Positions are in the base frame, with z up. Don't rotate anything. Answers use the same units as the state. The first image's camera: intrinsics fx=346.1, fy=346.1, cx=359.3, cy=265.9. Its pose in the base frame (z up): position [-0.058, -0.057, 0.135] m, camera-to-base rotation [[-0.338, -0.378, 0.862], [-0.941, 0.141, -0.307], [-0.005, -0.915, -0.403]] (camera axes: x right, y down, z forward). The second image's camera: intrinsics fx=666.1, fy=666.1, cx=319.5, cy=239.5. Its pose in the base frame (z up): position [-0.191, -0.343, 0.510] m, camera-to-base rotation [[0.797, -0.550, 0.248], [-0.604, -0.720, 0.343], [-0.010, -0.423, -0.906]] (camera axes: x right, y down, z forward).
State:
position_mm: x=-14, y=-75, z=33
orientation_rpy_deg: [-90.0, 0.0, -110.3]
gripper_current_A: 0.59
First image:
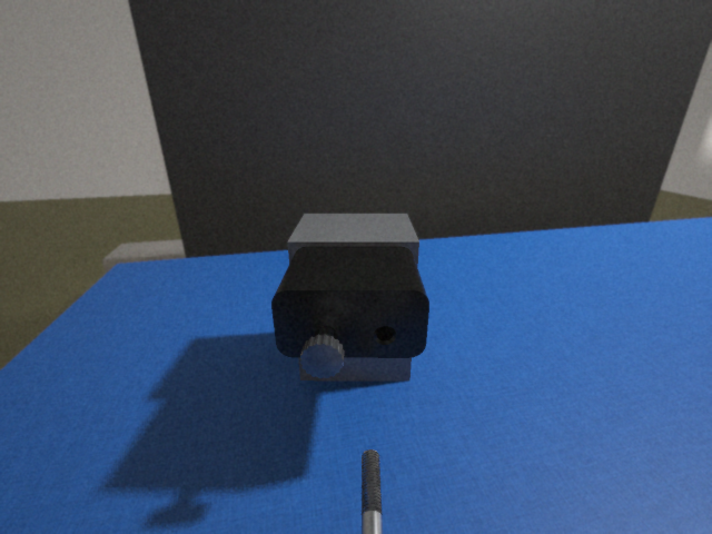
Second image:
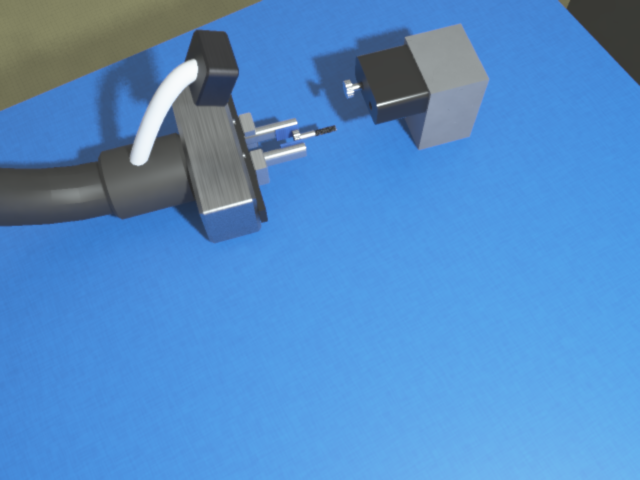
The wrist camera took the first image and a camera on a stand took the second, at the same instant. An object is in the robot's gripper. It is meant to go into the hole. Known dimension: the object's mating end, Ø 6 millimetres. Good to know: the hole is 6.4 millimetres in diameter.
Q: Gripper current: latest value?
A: 0.59 A
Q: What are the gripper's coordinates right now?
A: x=-14, y=-75, z=33
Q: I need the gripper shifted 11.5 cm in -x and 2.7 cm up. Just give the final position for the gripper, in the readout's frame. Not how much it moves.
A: x=-129, y=-75, z=60
